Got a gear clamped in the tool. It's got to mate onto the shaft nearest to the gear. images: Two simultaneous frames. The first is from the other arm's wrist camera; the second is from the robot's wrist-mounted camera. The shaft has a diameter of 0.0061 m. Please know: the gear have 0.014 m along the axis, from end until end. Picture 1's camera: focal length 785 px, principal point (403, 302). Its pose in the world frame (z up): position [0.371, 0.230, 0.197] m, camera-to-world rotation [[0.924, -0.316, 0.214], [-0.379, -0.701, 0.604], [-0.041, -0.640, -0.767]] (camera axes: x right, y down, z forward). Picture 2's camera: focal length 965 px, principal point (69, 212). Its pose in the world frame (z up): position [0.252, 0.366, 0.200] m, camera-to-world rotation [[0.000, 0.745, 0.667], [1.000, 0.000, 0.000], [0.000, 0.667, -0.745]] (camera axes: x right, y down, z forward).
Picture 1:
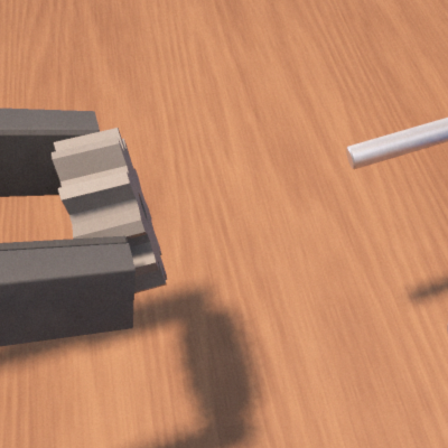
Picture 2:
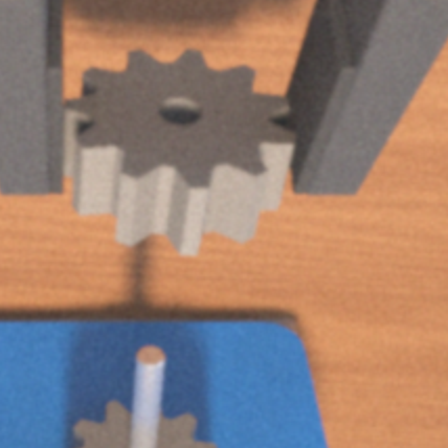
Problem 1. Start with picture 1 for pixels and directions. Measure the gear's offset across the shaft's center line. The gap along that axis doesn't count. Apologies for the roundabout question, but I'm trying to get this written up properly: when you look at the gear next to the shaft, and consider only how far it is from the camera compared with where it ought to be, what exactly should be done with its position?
Move it farther from the camera
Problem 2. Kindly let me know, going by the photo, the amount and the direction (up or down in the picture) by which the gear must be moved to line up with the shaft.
Down, 2.6 mm
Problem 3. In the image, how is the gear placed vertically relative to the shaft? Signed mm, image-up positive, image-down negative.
+2.6 mm
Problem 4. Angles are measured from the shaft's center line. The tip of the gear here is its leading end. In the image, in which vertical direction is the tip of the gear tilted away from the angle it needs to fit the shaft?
Down
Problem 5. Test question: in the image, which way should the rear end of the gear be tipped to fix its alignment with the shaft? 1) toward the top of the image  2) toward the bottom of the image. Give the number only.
2
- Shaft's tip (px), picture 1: (349, 158)
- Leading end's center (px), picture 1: (143, 207)
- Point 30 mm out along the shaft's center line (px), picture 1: (236, 191)
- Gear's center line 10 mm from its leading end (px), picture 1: (100, 218)
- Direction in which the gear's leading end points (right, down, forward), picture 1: [0.94, -0.28, 0.21]
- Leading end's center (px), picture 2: (171, 177)
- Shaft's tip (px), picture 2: (150, 355)
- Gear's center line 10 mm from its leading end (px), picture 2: (177, 132)
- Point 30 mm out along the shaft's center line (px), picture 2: (159, 255)
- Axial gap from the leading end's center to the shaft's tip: 52.2 mm
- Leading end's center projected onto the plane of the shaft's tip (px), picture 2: (153, 367)
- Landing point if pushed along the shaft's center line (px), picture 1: (348, 148)
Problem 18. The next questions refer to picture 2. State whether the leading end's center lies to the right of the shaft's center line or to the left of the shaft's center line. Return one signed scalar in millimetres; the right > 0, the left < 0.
0.8
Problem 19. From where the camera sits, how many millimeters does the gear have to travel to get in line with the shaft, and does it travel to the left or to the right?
0.8 mm, to the left
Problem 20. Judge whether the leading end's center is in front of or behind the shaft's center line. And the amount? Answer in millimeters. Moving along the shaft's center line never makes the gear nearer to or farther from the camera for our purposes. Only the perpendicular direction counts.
In front, 3.0 mm
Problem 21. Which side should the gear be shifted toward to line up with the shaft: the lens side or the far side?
the far side
